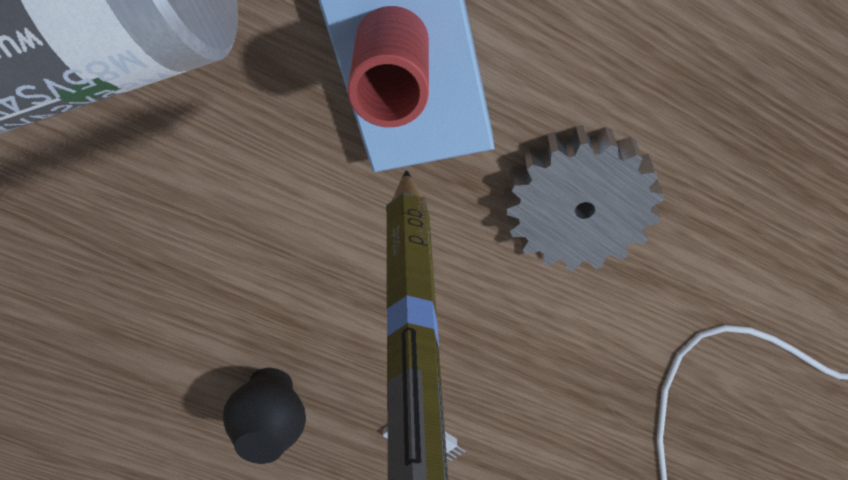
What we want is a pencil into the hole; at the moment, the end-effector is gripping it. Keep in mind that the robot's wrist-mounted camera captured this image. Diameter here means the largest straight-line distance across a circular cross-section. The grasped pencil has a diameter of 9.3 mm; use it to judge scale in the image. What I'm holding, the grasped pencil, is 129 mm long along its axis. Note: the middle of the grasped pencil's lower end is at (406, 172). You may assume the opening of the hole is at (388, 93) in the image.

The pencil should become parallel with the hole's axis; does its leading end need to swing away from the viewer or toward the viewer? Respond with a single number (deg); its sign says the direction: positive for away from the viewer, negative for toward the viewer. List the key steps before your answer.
If it were straight, the pencil would be seen about 33° from end-on
It's seen about 33° from end-on
Its tail end leans 33 - 33 = 0°
Final answer: 0
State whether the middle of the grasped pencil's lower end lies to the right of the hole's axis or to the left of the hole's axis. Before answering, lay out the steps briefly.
Leading end at (406, 172), hole at (388, 93)
Gap along the axis ≈ 31.6 mm
Pushed straight in, it lands at (409, 101)
Its miss has a component of 21.4 px to the right
Scale that way ≈ 4.08 px/mm
Offset = 21.4 / 4.08 = 5.2 mm
Final answer: right
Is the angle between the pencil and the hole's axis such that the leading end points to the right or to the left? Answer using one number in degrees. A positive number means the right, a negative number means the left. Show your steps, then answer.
Leading end at (406, 172)
50 mm back along its center line: (412, 331)
If it were straight, that would be at (400, 331)
The difference has a component of 12.2 px to the right
At about 5.82 px/mm, that's 12.2 / 5.82 = 2.1 mm
Its tail end leans asin(2.1 / 50) = 2° that way, so its leading end points to the left
Final answer: -2
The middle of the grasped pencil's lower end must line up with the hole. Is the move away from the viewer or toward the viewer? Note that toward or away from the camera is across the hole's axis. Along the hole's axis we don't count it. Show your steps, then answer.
Leading end at (406, 172), hole at (388, 93)
Gap along the axis ≈ 31.6 mm
Pushed straight in, it lands at (409, 101)
Its miss has a component of 7.5 px away from the viewer
Scale that way ≈ 3.64 px/mm
Offset = 7.5 / 3.64 = 2.1 mm
Final answer: toward
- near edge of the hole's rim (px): (389, 63)
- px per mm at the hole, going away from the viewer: 3.7
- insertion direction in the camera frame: [0.00, -0.61, 0.79]
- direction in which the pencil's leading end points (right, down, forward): [-0.04, -0.61, 0.79]
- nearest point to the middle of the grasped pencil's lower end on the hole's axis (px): (382, 162)
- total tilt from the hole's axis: 2°
